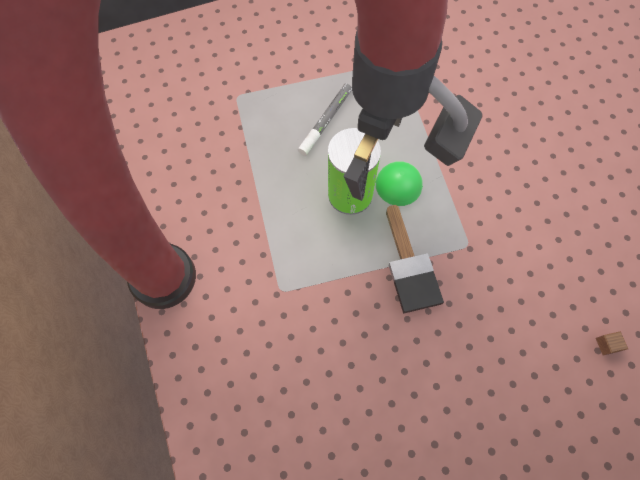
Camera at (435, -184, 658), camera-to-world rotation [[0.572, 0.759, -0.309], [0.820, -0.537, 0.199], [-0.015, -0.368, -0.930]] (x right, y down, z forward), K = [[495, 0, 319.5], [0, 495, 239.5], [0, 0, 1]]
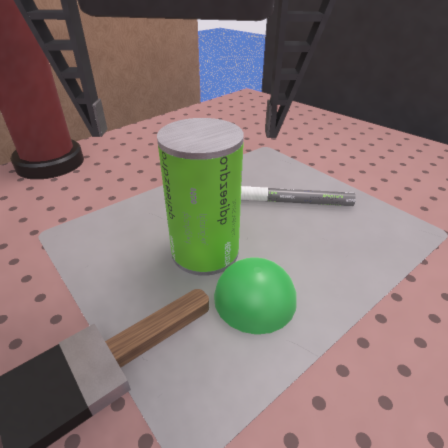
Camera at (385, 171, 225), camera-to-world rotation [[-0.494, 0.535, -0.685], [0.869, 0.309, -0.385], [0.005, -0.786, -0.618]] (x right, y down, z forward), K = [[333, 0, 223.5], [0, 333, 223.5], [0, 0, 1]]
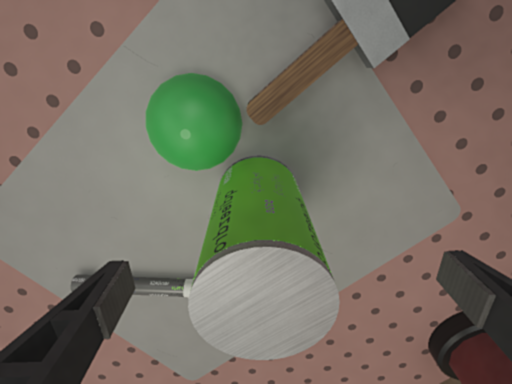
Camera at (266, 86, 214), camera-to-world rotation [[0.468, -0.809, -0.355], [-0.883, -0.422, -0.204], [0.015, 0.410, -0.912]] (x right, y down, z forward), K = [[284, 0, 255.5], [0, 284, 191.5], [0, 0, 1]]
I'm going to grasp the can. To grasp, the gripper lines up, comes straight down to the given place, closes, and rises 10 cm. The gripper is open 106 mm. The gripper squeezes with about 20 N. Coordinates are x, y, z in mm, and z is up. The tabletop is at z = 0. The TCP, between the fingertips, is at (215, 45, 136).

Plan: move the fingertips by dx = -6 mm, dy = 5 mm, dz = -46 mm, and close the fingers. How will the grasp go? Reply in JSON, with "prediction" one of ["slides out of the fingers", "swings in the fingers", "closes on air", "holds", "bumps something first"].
{"prediction": "slides out of the fingers"}

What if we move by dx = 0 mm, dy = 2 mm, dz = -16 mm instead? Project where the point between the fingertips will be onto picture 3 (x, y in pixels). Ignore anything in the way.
(276, 241)

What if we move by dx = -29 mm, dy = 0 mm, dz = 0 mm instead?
(247, 324)

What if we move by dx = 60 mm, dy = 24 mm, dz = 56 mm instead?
(504, 75)

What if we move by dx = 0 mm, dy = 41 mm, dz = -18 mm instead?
(185, 198)

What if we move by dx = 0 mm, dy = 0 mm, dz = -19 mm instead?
(281, 239)

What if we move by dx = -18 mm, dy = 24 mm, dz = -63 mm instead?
(219, 202)

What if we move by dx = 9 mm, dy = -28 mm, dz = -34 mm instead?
(339, 230)
